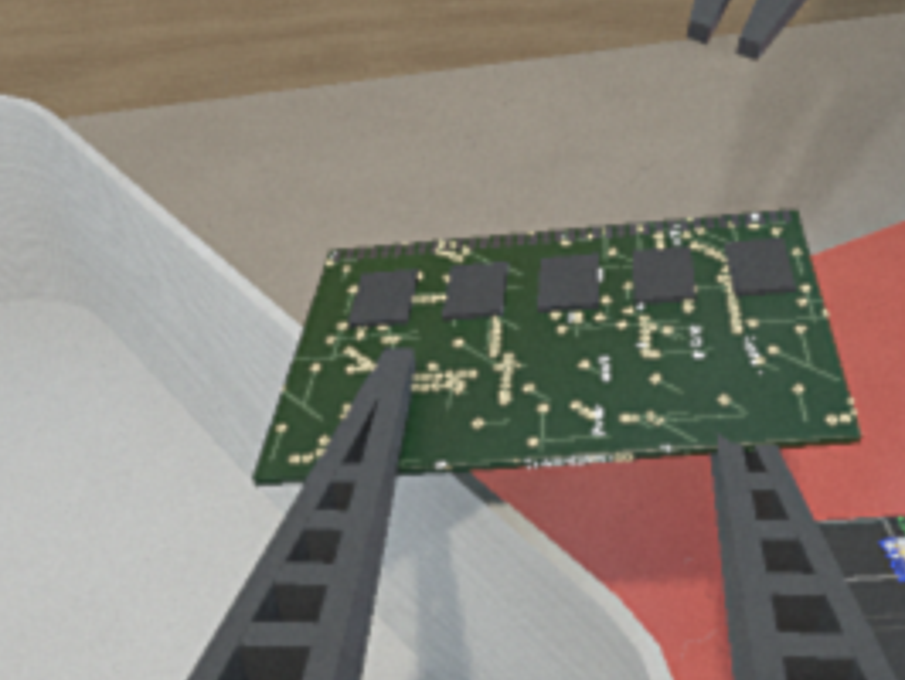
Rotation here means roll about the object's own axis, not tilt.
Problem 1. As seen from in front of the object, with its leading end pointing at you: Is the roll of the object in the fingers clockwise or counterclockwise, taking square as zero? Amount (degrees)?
Clockwise, 7 deg
